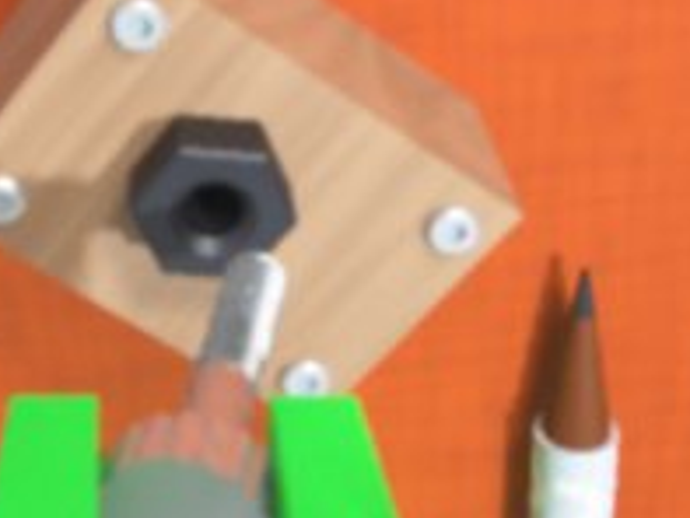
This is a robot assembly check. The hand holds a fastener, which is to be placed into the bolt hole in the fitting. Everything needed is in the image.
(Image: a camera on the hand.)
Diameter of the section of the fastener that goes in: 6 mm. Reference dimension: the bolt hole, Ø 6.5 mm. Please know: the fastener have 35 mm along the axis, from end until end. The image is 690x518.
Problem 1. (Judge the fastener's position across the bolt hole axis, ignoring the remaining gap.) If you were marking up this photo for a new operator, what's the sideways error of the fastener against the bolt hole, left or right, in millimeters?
Right, 3 mm
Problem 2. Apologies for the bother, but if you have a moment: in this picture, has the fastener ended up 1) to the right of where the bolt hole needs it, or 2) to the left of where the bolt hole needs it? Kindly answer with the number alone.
1
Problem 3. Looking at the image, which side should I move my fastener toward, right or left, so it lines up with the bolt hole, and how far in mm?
Left, 3 mm
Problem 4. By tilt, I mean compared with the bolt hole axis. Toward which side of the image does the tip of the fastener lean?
Right
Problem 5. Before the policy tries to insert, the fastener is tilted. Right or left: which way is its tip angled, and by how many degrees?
Right, 13.9 degrees
